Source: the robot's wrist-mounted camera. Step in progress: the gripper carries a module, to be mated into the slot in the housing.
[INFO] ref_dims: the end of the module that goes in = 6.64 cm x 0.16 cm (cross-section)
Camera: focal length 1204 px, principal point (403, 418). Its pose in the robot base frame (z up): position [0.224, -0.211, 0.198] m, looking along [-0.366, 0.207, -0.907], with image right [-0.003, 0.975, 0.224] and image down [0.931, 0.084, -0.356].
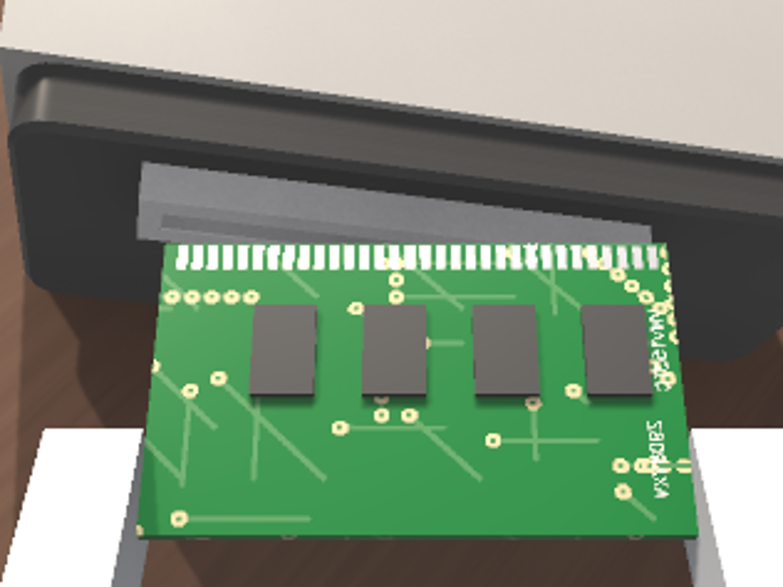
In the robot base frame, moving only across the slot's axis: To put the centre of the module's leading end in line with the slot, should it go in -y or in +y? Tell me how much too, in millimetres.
+y, 1.2 mm
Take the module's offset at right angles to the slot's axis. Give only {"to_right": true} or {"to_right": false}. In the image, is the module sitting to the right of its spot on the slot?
{"to_right": true}
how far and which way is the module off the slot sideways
2.3 mm right
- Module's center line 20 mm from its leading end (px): (416, 379)
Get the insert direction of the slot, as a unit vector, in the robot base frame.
[-1.00, 0.00, 0.00]
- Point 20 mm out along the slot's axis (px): (398, 374)
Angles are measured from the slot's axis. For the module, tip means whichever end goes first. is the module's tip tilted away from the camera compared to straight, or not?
yes
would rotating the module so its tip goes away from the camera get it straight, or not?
no
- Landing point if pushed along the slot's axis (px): (415, 193)
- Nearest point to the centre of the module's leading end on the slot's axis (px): (399, 299)
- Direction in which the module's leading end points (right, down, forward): [0.00, -0.90, 0.43]
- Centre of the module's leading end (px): (415, 246)
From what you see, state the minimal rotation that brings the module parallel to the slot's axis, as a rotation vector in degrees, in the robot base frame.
[0, 4, 1]
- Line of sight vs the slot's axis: 60.6°
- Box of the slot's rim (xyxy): [162, 215, 622, 281]
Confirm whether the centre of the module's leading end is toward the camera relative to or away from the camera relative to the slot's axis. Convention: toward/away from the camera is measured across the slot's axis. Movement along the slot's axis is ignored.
Toward
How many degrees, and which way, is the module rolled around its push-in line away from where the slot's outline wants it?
12.9° counterclockwise.
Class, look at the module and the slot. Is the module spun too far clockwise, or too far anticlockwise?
anticlockwise
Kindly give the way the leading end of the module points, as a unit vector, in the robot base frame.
[-1.00, 0.01, -0.07]
